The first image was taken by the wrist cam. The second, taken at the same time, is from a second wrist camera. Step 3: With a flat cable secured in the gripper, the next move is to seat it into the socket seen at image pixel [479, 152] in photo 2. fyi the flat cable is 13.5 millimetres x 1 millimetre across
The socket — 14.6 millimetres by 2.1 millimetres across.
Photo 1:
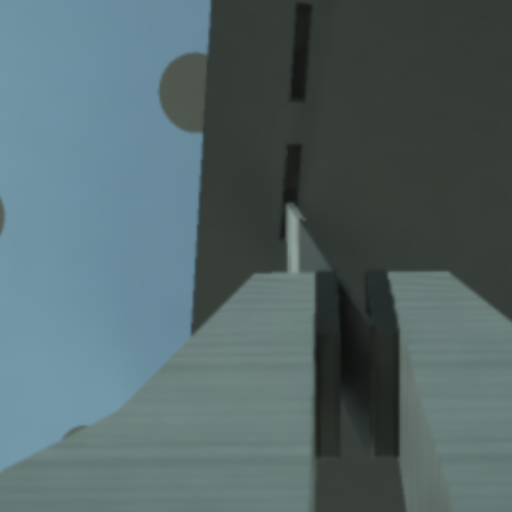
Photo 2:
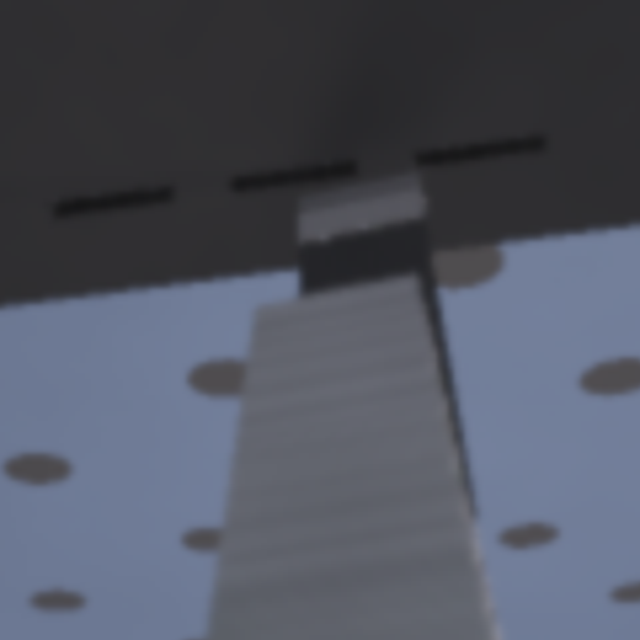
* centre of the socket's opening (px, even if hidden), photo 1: (281, 328)
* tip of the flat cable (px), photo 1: (290, 247)
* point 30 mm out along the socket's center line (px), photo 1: (272, 403)
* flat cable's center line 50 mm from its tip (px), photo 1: (359, 370)
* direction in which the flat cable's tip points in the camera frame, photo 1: [-0.18, -0.13, 0.97]
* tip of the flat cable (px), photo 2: (358, 189)
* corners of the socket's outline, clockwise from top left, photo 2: (414, 154), (544, 136), (545, 151), (415, 169)
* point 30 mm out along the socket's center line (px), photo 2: (519, 332)
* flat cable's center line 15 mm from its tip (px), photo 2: (363, 255)
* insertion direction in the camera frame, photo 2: [0.01, -0.60, 0.80]
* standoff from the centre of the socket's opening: 5 mm
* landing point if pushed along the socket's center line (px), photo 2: (356, 165)
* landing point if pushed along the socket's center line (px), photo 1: (291, 240)
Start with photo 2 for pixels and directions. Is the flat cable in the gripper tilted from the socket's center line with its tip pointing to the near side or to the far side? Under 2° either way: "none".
far side
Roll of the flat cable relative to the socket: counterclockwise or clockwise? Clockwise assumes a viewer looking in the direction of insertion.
counterclockwise
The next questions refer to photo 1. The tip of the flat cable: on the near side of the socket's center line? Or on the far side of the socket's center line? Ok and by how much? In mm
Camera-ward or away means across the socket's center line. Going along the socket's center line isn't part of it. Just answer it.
near side, 14 mm
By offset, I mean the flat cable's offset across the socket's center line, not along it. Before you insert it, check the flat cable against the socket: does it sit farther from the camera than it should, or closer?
Closer
